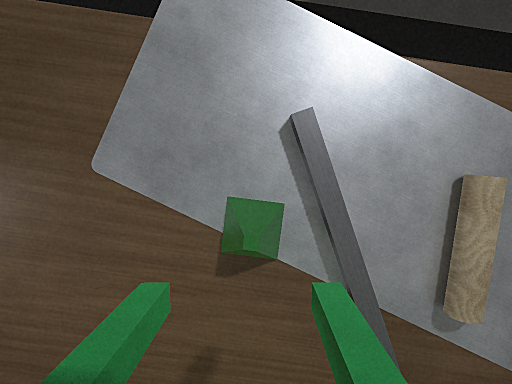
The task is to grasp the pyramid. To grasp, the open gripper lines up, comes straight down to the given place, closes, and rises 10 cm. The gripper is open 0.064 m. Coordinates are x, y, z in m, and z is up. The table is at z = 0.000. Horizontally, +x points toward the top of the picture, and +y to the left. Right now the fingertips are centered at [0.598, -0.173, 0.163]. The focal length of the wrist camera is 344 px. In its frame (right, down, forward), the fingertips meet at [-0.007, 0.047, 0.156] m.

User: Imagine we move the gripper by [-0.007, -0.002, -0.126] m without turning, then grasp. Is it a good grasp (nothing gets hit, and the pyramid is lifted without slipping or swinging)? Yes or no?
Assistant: Yes

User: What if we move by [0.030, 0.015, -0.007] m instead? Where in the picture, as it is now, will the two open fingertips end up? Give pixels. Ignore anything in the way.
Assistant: [141, 228] and [277, 227]

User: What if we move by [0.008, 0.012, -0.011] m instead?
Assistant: [152, 270] and [284, 270]

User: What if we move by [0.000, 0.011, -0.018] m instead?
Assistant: [158, 282] and [284, 282]

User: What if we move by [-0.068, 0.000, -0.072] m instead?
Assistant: [200, 352] and [295, 352]

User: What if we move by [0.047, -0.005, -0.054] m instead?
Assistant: [201, 184] and [308, 184]

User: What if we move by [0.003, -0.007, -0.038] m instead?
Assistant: [200, 264] and [313, 263]

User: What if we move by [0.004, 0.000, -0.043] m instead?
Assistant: [190, 260] and [300, 260]
